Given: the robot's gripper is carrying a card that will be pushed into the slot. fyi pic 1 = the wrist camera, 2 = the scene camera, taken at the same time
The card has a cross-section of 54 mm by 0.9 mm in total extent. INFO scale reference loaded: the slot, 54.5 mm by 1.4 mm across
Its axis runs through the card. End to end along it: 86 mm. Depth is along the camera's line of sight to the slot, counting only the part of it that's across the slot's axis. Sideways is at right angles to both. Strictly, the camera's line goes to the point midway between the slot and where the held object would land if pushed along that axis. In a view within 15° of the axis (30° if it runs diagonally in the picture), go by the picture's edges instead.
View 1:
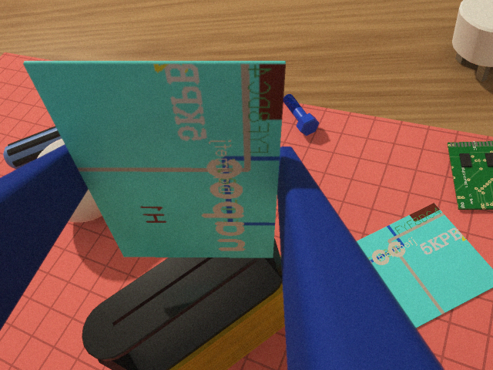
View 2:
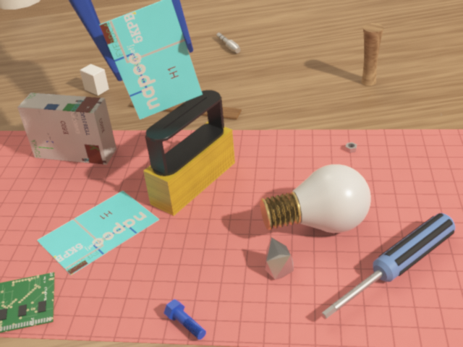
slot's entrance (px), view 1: (175, 281)
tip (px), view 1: (198, 256)
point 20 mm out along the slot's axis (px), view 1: (157, 257)
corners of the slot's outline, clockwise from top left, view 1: (114, 321), (231, 240), (233, 243), (115, 324)
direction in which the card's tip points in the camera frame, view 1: [0.01, 0.59, 0.81]
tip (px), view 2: (171, 106)
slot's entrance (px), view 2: (185, 112)
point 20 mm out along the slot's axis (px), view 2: (182, 91)
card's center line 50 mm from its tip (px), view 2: (151, 54)
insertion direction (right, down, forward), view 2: [0.07, 0.77, 0.63]
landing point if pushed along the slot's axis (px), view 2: (173, 118)
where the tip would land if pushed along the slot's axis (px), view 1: (206, 269)
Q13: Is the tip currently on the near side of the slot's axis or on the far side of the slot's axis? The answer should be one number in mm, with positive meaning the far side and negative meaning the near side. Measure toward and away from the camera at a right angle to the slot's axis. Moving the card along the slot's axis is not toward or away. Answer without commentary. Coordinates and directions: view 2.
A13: -6
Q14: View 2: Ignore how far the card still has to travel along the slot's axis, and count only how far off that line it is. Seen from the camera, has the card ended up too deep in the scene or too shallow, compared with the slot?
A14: Too shallow
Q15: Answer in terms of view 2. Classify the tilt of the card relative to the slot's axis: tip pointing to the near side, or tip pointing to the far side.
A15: far side
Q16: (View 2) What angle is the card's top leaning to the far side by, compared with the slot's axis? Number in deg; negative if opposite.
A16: -2.2
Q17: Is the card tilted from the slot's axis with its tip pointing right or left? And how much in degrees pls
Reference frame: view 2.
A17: right, 10.0°
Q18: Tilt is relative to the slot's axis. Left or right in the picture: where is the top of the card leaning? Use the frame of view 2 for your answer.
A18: Left
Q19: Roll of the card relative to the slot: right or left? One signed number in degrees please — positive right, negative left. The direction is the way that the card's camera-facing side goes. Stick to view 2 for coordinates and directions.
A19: -34.4
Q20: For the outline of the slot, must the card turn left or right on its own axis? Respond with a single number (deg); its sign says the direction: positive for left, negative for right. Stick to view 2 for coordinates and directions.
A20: -34.4
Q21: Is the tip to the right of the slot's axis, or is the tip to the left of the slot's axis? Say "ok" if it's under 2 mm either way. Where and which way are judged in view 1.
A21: right
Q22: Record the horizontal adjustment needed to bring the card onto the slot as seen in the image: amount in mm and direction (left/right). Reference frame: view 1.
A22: 12 mm left
